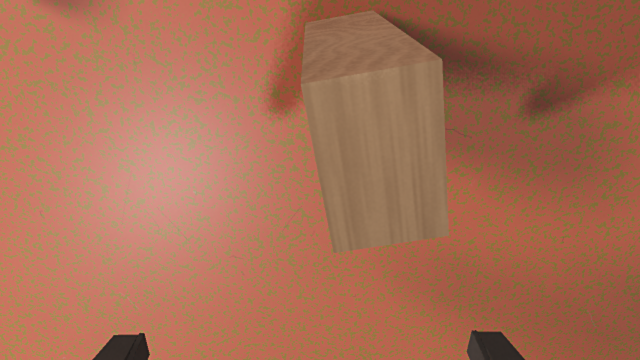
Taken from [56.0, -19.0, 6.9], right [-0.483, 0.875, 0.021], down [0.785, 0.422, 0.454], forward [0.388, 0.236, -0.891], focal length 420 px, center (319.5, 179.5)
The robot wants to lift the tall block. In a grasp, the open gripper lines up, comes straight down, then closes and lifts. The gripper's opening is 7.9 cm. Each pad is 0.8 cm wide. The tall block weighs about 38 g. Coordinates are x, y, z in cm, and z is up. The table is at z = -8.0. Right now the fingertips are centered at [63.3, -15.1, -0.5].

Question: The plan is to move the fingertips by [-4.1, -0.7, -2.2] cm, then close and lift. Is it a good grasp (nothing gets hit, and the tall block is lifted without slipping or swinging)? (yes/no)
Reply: yes
